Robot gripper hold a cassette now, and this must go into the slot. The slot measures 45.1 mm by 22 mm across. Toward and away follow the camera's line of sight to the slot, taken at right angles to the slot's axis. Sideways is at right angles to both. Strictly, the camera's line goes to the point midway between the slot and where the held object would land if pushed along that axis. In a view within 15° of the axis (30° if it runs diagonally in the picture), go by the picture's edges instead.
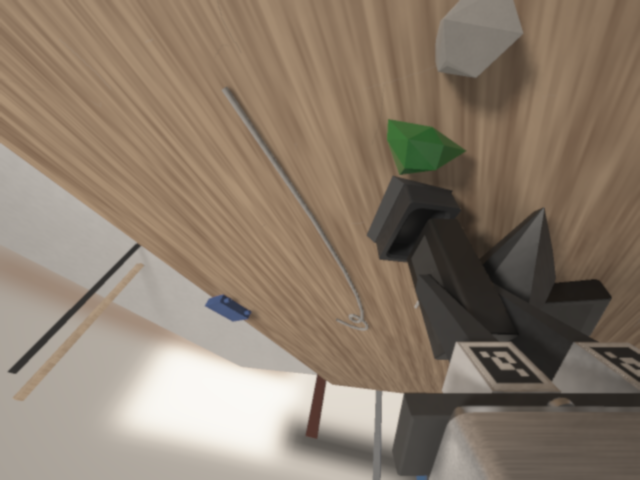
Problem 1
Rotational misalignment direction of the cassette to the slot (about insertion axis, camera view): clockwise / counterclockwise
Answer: counterclockwise
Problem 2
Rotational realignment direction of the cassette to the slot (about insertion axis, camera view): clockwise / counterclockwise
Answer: clockwise
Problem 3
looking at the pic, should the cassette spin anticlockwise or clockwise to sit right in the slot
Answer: clockwise
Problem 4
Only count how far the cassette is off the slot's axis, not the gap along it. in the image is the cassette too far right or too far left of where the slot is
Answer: too far right
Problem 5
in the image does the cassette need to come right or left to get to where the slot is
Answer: left
